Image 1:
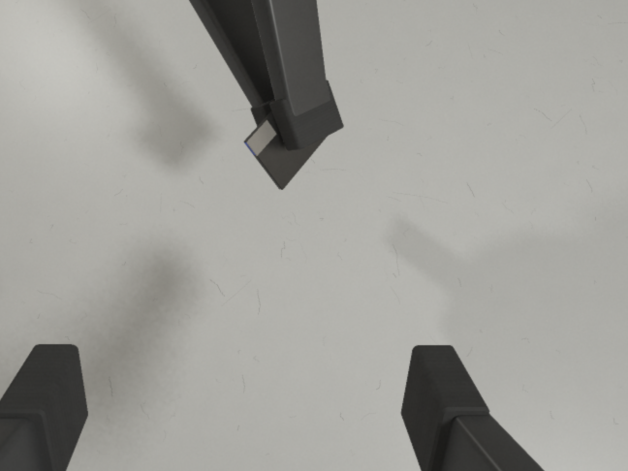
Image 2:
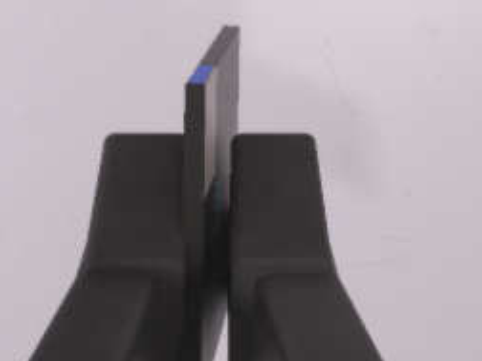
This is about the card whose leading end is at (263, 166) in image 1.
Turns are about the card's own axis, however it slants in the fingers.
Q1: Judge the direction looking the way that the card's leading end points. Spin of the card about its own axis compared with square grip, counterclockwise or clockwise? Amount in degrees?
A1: 9.3° counterclockwise

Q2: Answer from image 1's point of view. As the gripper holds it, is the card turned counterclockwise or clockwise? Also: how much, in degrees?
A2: 9.3° clockwise

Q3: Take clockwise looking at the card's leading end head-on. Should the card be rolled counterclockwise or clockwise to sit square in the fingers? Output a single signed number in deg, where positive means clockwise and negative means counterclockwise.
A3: -9.3
